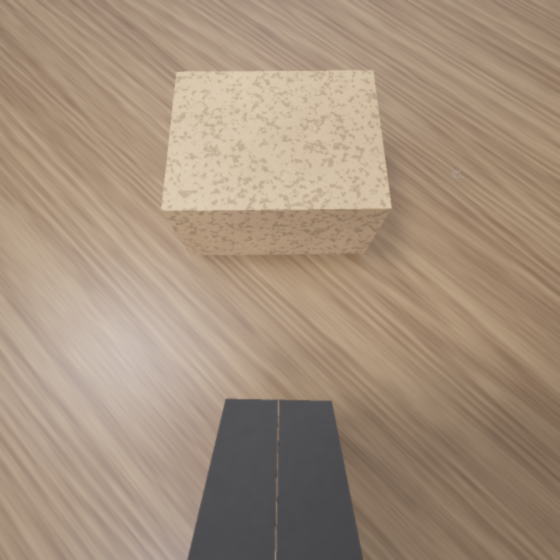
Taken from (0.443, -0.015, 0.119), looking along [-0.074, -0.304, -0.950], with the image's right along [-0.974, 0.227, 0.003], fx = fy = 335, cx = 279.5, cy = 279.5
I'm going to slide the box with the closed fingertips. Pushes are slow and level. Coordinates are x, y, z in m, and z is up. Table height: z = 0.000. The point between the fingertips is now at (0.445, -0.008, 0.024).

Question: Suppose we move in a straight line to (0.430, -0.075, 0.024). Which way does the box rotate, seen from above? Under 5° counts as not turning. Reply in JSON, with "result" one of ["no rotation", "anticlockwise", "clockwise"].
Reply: {"result": "no rotation"}

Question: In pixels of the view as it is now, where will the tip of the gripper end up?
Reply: (274, 192)

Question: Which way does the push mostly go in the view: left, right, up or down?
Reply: up
